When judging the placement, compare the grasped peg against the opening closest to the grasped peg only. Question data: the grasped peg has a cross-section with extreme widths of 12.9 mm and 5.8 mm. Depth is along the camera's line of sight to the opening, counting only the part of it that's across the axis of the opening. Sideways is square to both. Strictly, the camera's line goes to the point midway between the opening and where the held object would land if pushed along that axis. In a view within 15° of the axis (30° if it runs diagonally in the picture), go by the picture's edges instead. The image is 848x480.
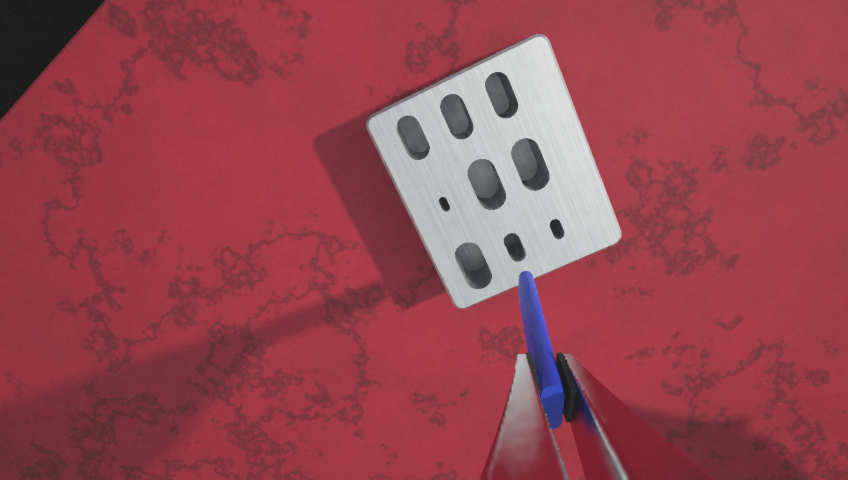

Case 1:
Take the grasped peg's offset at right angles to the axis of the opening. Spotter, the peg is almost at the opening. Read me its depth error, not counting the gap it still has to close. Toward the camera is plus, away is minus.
-3.7 mm
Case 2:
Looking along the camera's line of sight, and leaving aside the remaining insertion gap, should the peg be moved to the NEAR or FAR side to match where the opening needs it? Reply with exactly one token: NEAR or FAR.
NEAR
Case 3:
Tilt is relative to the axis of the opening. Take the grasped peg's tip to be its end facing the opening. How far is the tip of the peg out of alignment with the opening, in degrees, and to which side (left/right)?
5.3 degrees, right
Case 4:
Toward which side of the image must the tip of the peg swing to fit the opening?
Left
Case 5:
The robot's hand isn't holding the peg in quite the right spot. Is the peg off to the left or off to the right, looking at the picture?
It's off to the left.
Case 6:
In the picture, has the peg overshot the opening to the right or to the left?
It has overshot to the left.
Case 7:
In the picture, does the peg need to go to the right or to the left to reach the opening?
It needs to go to the right.
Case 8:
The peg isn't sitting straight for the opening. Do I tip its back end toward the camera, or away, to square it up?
Away
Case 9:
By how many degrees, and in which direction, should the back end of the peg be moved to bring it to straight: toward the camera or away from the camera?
3.2°, away from the camera
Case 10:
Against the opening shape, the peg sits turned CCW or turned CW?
CW
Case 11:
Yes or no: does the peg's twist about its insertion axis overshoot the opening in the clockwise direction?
Yes
